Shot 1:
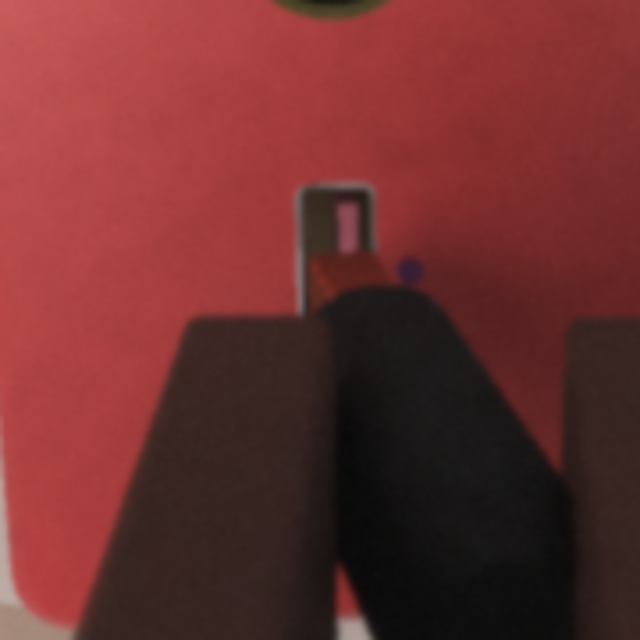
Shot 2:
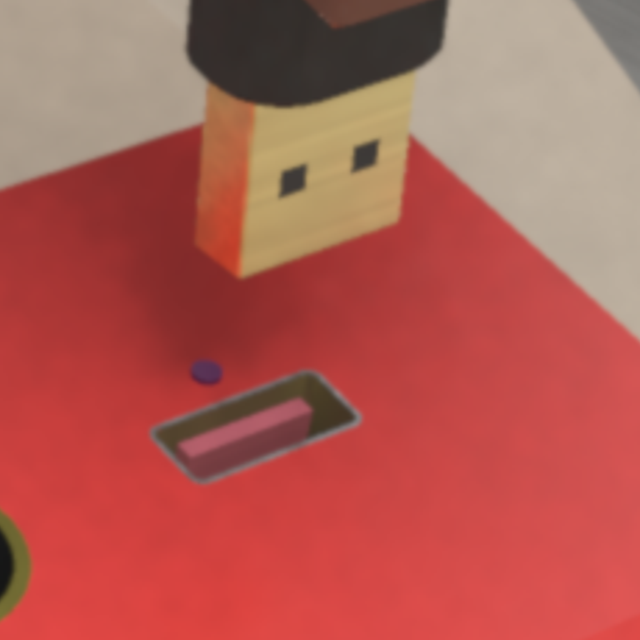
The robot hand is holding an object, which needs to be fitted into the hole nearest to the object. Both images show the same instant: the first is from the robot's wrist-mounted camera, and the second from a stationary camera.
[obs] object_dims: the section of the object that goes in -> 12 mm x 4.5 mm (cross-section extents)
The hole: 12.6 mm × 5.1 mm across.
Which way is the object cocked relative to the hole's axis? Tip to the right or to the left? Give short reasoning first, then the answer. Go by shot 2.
Tip at (296, 235)
10 mm back along its center line: (311, 85)
If it were straight, that would be at (326, 96)
The difference has a component of 16.6 px to the left
At about 17.62 px/mm, that's 16.6 / 17.62 = 0.9 mm
Its back end leans asin(0.9 / 10) = 5° that way, so its tip points to the right
So: right
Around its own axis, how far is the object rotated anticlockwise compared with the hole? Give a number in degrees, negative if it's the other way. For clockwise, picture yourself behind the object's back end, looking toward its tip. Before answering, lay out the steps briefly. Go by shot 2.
Across its tip, its midline runs from (215, 263) to (376, 207)
Matched to the hole, that would run from (215, 263) to (376, 207)
So it's rolled about 0°
So: 0
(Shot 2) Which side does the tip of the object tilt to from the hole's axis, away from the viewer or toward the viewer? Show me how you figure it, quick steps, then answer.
If it were straight, the object would be seen about 52° from end-on
It's seen about 58° from end-on
Its back end leans 58 - 52 = 6° away from the viewer, so its tip points toward the viewer
So: toward
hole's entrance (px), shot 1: (336, 271)
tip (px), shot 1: (342, 337)
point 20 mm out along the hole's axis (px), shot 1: (348, 363)
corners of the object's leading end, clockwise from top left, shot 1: (306, 253), (374, 248), (376, 418), (310, 424)
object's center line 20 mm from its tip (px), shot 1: (402, 448)
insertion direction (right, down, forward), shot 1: [-0.09, -0.38, 0.92]
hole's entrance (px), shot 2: (256, 426)
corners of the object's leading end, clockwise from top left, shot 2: (192, 246), (352, 190), (400, 224), (238, 282)
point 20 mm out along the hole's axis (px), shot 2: (310, 169)
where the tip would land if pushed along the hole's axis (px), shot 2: (255, 429)
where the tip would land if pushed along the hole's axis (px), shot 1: (334, 269)
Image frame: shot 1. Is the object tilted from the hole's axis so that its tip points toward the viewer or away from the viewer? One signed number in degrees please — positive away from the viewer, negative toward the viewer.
-1
